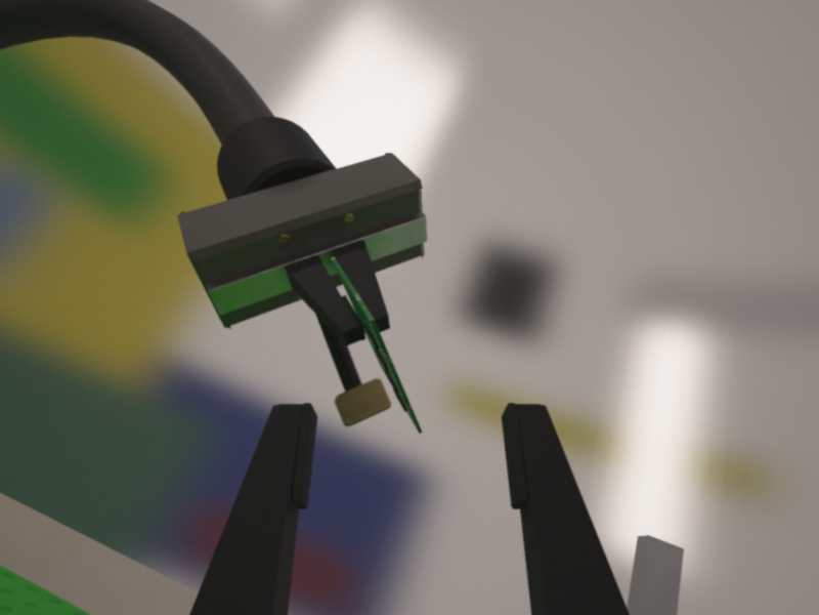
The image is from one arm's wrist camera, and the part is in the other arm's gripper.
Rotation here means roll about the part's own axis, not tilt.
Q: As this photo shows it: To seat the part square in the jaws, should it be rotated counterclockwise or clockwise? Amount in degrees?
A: 9° clockwise
